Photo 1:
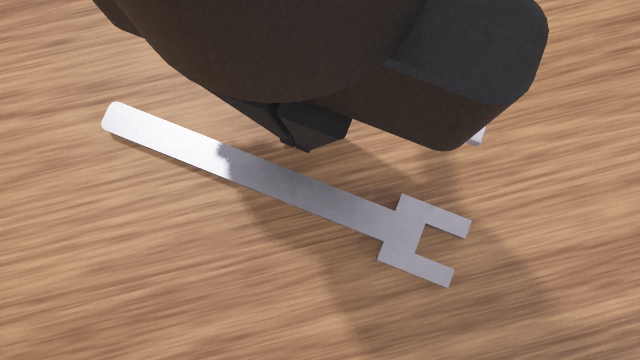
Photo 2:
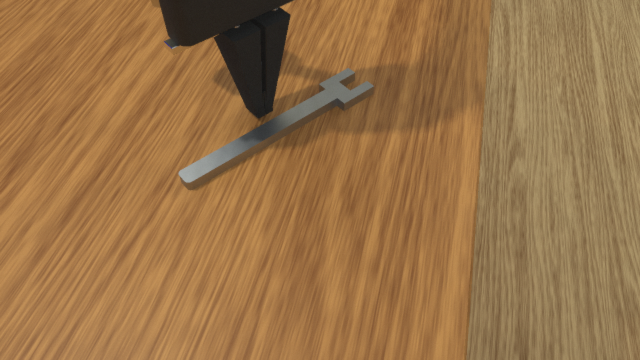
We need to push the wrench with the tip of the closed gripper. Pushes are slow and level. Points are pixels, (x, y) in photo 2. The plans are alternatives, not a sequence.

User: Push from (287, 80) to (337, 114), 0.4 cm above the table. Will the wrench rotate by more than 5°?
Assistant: Yes.

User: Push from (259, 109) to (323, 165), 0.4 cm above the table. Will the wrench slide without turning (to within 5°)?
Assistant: No.

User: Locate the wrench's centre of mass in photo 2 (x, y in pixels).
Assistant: (287, 122)

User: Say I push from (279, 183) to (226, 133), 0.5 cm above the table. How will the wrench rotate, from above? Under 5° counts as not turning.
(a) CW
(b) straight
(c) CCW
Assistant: a

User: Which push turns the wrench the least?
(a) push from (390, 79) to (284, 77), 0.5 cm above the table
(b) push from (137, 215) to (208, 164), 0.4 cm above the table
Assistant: (b)

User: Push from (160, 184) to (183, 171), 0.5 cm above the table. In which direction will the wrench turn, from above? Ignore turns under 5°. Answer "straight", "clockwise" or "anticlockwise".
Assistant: straight
